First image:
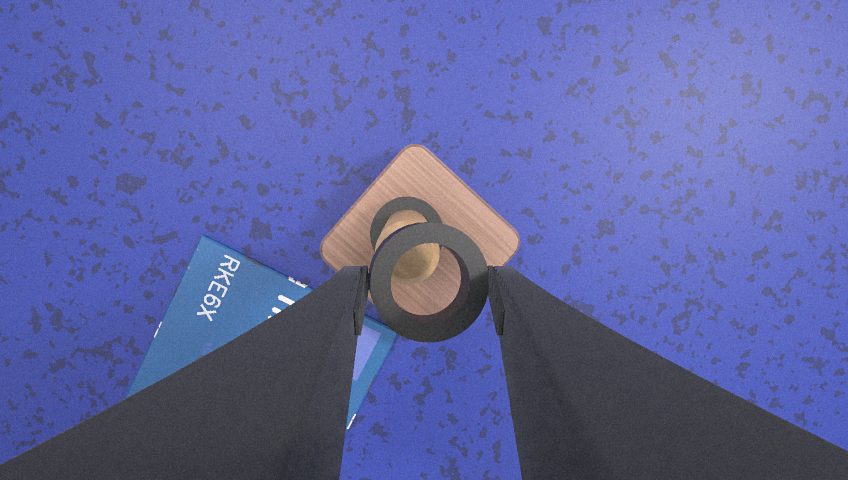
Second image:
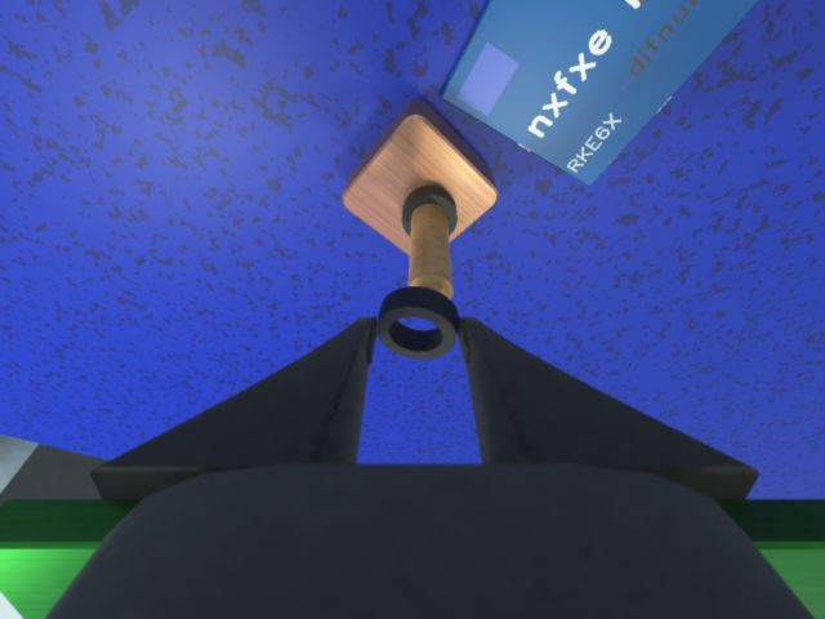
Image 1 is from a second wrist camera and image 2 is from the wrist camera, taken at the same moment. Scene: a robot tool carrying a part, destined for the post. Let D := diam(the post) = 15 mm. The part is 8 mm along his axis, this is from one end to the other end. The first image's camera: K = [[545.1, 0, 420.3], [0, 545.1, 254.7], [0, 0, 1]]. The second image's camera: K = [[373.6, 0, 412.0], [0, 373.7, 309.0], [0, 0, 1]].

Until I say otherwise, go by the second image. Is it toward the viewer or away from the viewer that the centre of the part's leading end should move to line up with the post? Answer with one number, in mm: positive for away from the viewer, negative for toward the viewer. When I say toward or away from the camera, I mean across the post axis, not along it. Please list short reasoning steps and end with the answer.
Leading end at [419, 313], post at [430, 295]
Gap along the axis ≈ 12.1 mm
Pushed straight on, it lands at [419, 287]
Its miss has a component of 8.5 px toward the viewer
Scale that way ≈ 2.31 px/mm
Offset = 8.5 / 2.31 = 3.7 mm
Answer: 3.7
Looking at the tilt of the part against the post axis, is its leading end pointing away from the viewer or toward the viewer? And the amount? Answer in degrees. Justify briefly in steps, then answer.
If it were straight, the part would be seen about 45° from end-on
It's seen about 49° from end-on
Its tail end leans 49 - 45 = 4° away from the viewer, so its leading end points toward the viewer
Answer: 4° toward
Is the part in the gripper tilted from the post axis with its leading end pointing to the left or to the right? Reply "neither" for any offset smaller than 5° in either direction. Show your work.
Leading end at [419, 313]
10 mm back along its center line: [414, 340]
If it were straight, that would be at [419, 339]
The difference has a component of 4.3 px to the left
At about 3.57 px/mm, that's 4.3 / 3.57 = 1.2 mm
Its tail end leans asin(1.2 / 10) = 7° that way, so its leading end points to the right
Answer: Right
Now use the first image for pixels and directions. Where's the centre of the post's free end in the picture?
[407, 253]
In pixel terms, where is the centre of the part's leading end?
[424, 278]
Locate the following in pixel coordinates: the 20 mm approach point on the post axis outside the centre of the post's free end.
[407, 267]
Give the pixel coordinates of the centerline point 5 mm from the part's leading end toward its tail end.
[428, 281]
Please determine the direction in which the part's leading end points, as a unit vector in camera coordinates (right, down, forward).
[-0.14, -0.07, 0.99]
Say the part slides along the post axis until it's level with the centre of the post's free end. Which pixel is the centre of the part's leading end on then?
[422, 269]
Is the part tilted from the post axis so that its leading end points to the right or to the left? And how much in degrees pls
7° left
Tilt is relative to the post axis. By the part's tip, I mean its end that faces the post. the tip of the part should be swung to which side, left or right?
right
